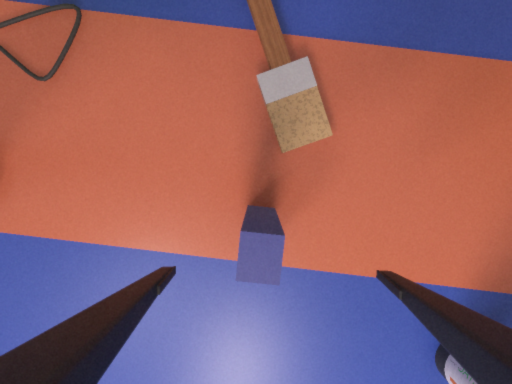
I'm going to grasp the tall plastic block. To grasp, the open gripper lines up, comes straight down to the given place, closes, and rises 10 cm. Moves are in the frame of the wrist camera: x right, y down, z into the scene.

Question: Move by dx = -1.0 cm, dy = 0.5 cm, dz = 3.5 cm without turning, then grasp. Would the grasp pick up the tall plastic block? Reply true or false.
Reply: true

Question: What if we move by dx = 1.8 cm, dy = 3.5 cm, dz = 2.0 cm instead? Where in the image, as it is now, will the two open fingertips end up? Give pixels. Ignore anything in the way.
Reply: (215, 317) and (391, 321)

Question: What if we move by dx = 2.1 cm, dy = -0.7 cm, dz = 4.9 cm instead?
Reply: (224, 240) and (376, 243)

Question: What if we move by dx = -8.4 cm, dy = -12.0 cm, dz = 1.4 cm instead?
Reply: (42, 61) and (225, 63)

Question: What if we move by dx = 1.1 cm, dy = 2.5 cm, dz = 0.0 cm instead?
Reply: (196, 315) and (396, 319)
